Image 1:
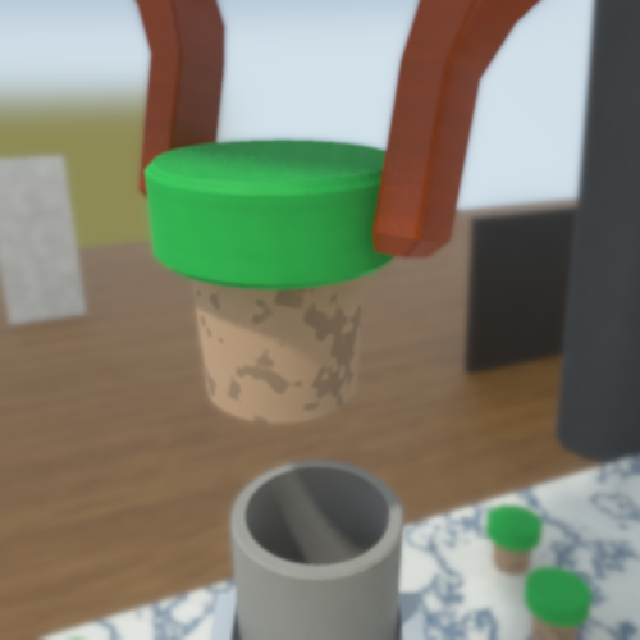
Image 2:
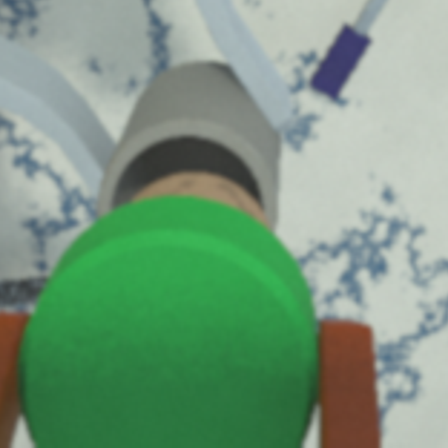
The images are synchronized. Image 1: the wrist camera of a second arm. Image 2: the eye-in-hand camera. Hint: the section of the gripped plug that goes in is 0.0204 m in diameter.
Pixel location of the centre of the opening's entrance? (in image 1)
[317, 511]
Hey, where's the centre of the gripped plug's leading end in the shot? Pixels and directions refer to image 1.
[282, 382]
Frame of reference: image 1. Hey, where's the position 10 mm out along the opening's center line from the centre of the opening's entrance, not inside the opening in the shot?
[317, 453]
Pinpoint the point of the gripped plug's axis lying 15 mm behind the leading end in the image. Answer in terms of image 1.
[279, 271]
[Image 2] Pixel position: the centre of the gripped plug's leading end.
[193, 253]
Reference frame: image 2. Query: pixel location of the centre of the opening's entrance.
[187, 211]
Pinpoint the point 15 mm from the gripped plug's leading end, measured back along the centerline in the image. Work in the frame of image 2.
[181, 316]
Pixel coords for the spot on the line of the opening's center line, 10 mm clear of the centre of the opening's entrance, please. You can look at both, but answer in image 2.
[179, 242]
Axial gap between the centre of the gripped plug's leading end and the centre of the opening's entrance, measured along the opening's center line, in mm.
22.2 mm
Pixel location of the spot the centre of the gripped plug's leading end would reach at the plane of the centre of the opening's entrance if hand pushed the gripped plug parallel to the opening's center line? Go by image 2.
[207, 182]
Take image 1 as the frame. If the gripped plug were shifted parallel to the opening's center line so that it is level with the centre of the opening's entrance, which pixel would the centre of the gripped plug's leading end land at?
[285, 519]
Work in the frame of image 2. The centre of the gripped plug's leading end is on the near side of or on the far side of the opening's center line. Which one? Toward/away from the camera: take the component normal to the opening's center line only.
near side
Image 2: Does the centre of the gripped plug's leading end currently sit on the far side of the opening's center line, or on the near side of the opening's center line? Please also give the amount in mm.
4.4 mm to the near side
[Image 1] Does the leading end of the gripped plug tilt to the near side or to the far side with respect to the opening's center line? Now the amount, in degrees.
0°
